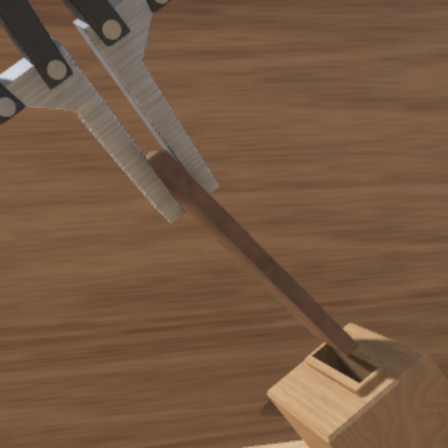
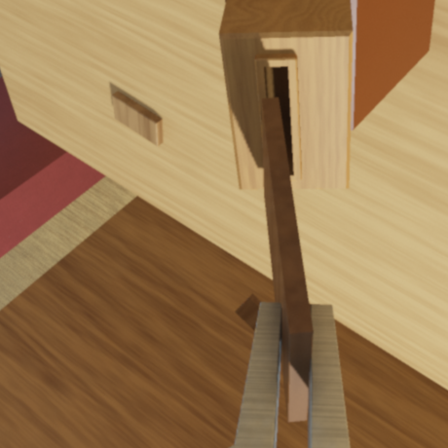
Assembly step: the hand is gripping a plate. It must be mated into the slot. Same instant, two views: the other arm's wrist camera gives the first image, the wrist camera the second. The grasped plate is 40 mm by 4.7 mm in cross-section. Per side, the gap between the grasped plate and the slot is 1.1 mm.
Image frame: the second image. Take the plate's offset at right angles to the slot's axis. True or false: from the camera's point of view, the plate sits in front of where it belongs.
False

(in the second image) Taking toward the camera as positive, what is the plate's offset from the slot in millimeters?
-5 mm

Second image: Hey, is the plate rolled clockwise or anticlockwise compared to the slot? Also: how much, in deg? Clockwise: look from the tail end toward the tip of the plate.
clockwise, 3 degrees

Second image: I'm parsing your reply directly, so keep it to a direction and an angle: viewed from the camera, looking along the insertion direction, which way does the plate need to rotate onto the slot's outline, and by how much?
counterclockwise 3°

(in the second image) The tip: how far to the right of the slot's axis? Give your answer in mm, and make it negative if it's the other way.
-2

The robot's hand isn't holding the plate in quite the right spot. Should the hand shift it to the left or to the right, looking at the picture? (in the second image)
It should shift it to the right.

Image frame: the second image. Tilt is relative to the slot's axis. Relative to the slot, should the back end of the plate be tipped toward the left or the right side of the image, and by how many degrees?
Toward the left side, 8 degrees

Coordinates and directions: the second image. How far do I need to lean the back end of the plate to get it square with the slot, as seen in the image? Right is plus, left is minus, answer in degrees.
-8°

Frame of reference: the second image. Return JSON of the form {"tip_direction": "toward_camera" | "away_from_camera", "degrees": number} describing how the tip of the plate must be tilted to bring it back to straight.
{"tip_direction": "away_from_camera", "degrees": 2}
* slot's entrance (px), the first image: (342, 361)
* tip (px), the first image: (334, 339)
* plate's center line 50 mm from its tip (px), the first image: (215, 220)
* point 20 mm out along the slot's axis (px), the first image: (304, 310)
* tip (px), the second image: (270, 149)
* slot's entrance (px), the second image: (279, 125)
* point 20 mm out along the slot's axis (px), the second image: (276, 169)
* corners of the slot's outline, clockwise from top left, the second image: (263, 66), (288, 66), (294, 175), (272, 175)
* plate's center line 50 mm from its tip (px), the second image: (287, 288)
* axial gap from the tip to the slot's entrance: 5 mm
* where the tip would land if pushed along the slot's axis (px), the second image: (271, 138)
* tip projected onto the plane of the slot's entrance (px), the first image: (343, 352)

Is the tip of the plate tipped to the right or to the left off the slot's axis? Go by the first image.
right
